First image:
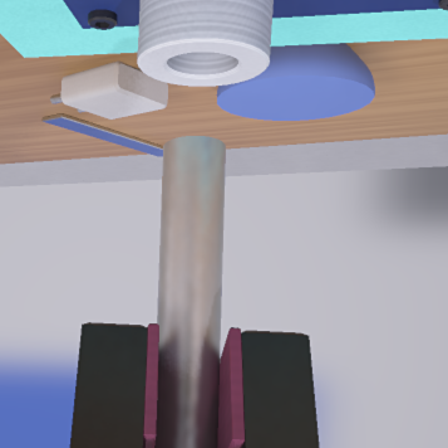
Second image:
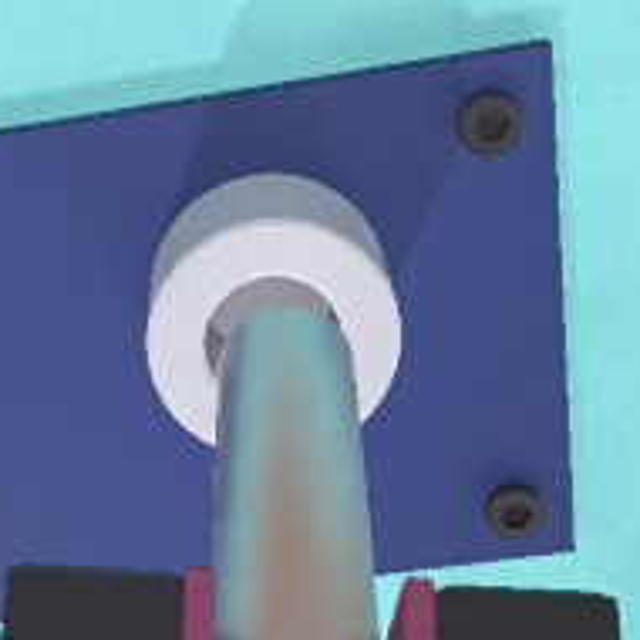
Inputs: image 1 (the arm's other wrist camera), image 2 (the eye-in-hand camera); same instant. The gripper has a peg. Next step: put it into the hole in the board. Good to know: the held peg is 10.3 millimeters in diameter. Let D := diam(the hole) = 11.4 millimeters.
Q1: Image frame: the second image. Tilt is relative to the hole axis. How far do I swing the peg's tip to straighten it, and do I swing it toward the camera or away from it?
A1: 8.3°, away from the camera

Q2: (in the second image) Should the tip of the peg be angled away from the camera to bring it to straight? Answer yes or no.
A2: yes

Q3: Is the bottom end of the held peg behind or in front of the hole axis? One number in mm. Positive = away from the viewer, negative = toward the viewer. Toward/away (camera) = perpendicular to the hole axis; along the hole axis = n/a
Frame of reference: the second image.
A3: -2.6

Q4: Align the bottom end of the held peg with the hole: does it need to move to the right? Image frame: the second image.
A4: no

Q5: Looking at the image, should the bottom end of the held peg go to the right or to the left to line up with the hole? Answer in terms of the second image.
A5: left
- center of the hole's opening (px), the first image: (202, 66)
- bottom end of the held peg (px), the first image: (194, 147)
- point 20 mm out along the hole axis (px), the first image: (195, 192)
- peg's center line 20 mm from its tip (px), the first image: (190, 267)
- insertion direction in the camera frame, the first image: [0.05, -1.00, -0.07]
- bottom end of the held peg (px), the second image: (285, 368)
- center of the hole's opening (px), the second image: (273, 344)
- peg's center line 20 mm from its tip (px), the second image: (290, 517)
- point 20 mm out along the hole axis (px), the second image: (282, 441)
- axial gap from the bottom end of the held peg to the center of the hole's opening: 12.2 mm
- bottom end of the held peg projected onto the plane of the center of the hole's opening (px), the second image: (279, 313)
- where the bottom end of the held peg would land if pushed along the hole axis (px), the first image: (198, 72)
